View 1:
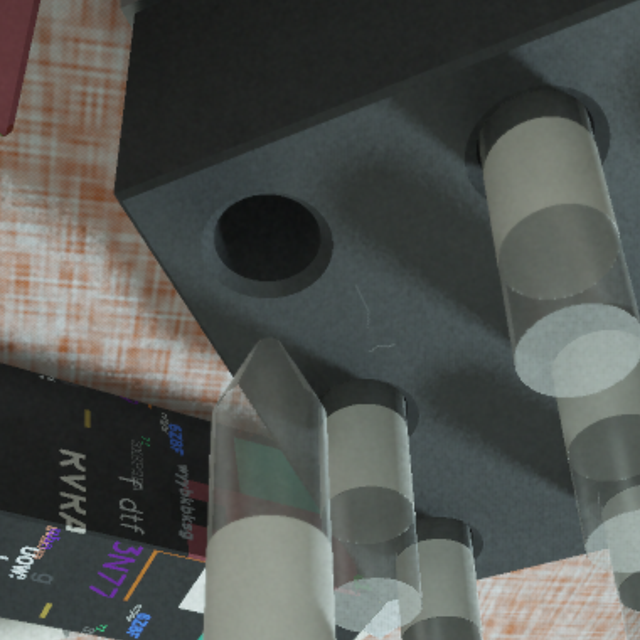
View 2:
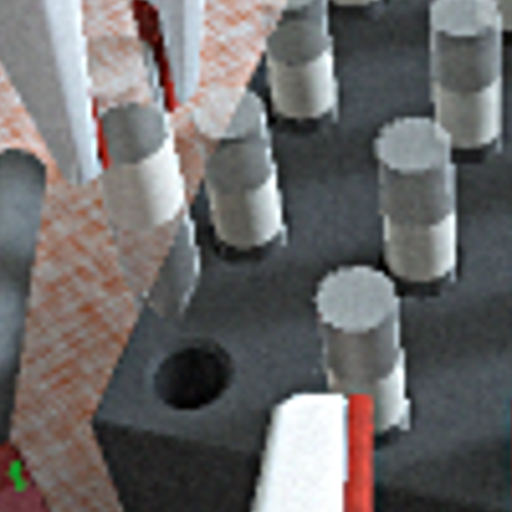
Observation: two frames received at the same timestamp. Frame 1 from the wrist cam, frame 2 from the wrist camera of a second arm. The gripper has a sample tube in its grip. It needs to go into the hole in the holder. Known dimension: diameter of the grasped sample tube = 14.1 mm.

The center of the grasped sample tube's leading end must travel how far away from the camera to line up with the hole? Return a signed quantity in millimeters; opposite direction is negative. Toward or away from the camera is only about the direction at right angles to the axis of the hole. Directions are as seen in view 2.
-0.2
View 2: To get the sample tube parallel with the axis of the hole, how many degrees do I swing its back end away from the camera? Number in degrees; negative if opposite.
0
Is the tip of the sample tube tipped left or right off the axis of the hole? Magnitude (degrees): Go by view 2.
0°
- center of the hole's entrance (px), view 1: (267, 247)
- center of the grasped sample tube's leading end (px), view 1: (268, 347)
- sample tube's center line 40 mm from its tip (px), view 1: (269, 605)
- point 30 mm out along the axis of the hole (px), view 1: (266, 406)
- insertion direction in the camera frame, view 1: [0.00, -0.82, 0.57]
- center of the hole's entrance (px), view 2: (188, 374)
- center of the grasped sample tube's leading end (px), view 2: (173, 313)
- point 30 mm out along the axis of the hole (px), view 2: (164, 280)
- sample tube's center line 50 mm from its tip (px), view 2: (126, 132)
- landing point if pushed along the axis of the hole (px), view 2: (189, 373)
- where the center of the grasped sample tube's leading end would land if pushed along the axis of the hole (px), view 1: (268, 246)
